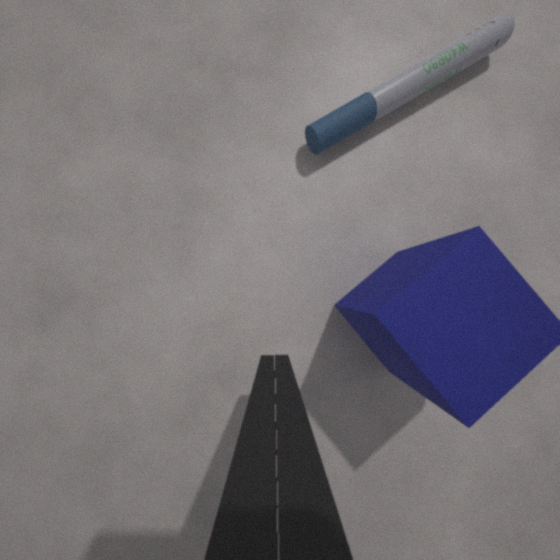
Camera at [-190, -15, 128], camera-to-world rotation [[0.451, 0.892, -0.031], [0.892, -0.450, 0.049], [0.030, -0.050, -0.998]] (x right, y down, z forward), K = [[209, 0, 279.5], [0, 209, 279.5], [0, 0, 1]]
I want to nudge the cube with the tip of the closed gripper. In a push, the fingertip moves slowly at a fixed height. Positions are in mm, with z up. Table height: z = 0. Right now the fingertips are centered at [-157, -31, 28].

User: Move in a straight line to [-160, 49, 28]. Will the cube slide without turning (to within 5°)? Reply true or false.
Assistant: false

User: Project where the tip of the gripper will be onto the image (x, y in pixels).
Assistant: [419, 286]

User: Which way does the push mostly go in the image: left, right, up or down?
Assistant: right

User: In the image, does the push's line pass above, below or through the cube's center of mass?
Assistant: Above it

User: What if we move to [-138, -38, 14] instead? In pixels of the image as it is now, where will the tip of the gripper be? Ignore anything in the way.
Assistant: [278, 398]

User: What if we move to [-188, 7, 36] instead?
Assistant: [320, 273]

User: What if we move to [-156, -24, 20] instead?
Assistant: [287, 358]

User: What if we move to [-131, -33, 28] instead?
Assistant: [296, 421]
